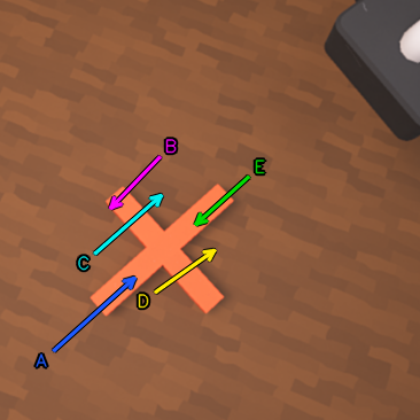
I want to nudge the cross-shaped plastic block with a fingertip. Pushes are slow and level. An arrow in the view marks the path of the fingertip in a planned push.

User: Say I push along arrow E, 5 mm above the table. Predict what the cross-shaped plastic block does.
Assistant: It slides along with almost no turn.
